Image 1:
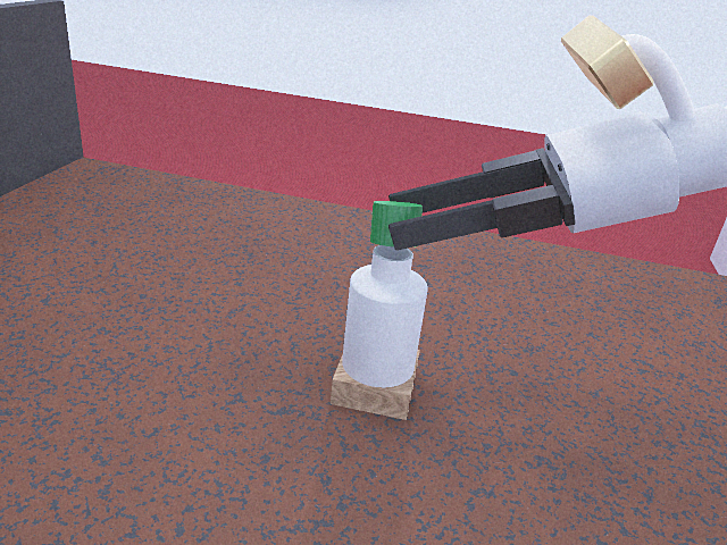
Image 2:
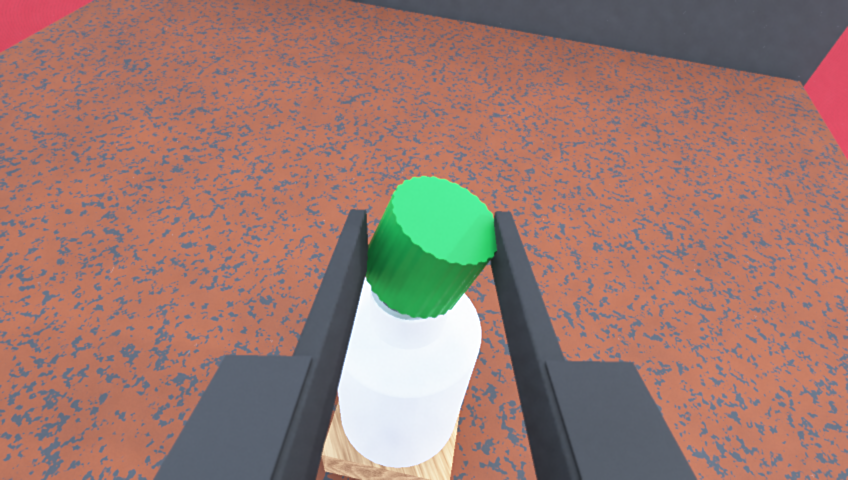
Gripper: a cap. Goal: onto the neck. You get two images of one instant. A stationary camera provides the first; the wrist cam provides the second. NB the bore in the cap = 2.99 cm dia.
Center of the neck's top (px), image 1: (393, 252)
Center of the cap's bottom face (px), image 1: (394, 243)
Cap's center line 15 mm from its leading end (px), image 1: (396, 222)
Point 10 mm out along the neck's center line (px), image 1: (395, 239)
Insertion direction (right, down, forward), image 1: [-0.10, 0.87, 0.48]
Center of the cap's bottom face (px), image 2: (413, 273)
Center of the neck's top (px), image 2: (411, 286)
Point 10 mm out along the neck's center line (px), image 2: (412, 267)
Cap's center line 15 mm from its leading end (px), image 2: (430, 245)
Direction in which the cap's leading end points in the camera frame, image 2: [-0.38, 0.64, 0.67]
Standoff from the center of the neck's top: 7.0 mm
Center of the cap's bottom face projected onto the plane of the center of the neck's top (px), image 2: (411, 286)
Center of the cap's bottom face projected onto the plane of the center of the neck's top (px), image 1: (393, 252)
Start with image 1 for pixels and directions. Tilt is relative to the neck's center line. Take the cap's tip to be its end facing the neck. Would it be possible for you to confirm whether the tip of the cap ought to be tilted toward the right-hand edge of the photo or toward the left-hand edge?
It ought to be tilted toward the left-hand edge.
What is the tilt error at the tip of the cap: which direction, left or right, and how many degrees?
Right, 3°
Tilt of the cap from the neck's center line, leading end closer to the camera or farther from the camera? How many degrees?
18° closer
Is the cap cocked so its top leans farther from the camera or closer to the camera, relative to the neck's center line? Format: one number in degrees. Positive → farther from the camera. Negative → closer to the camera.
+18
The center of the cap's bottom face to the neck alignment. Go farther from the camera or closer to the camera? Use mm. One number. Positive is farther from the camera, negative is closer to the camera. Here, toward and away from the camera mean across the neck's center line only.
-0.3
